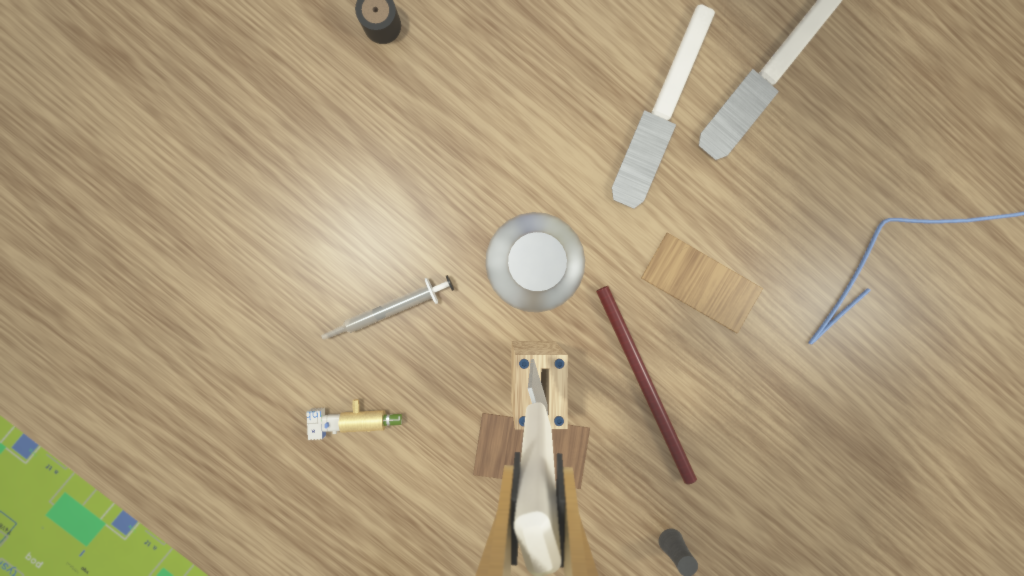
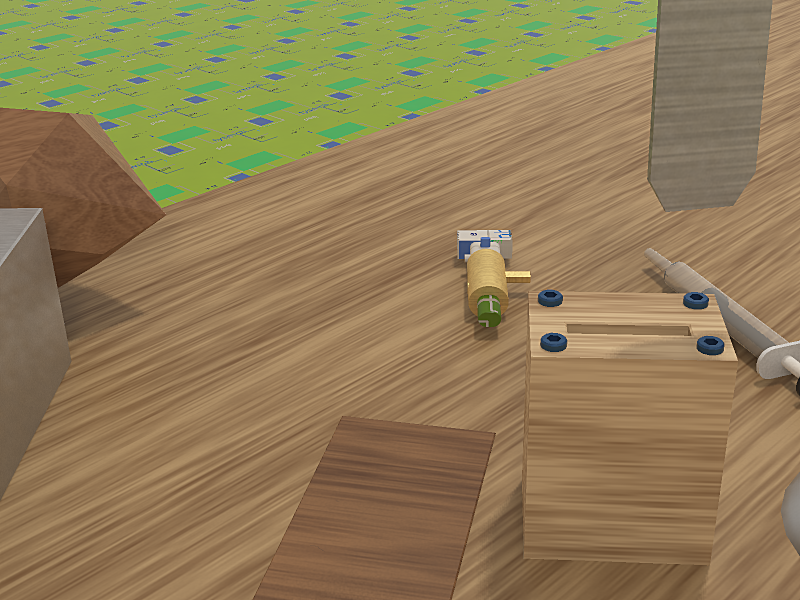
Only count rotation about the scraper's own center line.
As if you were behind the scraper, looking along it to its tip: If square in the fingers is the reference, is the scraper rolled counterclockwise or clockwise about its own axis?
counterclockwise

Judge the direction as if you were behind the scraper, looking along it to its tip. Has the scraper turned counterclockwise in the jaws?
yes

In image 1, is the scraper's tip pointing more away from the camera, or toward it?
away
